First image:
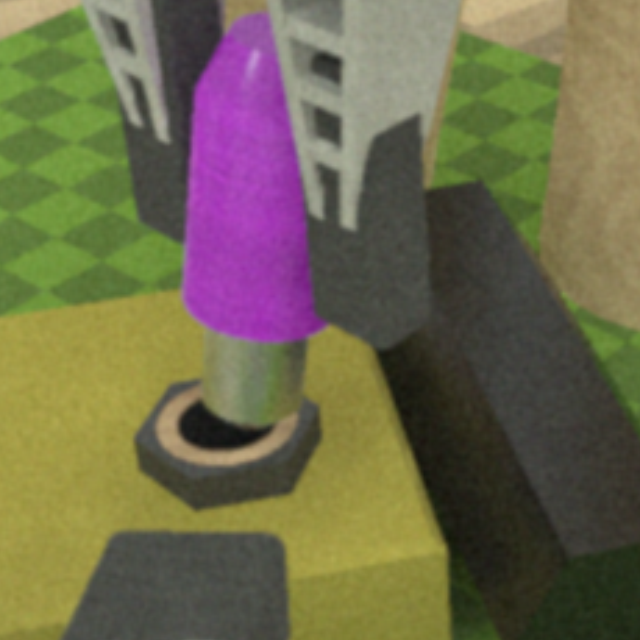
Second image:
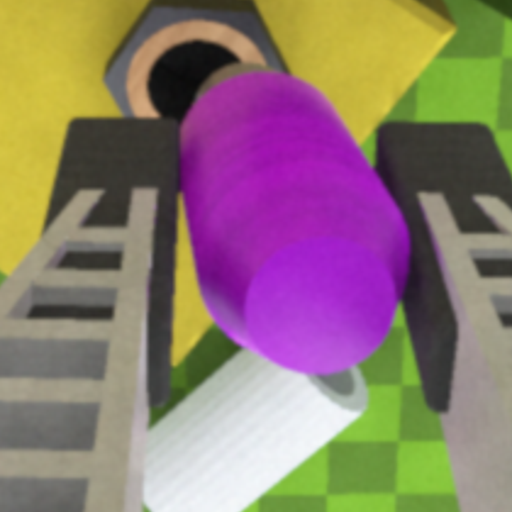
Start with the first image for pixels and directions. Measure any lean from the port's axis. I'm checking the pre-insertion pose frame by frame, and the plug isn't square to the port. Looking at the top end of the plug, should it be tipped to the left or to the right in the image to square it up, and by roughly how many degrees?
To the left, about 10°
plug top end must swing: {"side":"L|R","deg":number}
{"side":"L","deg":10}
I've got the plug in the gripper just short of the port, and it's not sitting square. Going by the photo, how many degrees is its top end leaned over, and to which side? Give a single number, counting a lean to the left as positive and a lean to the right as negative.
-10°
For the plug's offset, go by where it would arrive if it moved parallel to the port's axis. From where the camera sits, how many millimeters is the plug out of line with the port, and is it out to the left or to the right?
2.8 mm, to the right
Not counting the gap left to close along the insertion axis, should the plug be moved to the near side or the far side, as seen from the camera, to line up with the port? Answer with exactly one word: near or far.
far
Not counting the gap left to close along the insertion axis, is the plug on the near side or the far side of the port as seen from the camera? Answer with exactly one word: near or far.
near
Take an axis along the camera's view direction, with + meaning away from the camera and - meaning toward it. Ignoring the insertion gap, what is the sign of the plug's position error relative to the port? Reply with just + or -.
-
